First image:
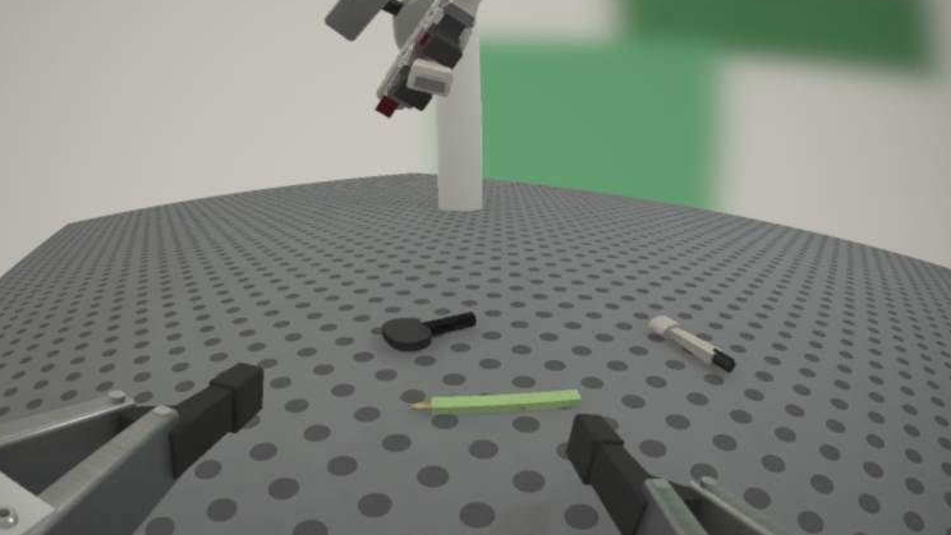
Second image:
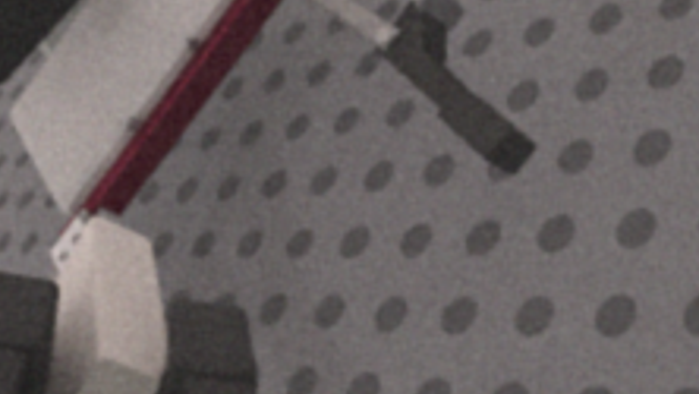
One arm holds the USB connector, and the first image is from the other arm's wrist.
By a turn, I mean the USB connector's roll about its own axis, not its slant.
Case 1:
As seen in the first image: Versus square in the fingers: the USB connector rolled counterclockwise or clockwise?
counterclockwise
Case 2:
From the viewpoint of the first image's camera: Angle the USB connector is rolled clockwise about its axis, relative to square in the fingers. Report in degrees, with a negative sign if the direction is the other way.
-19
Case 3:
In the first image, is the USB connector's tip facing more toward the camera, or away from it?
toward
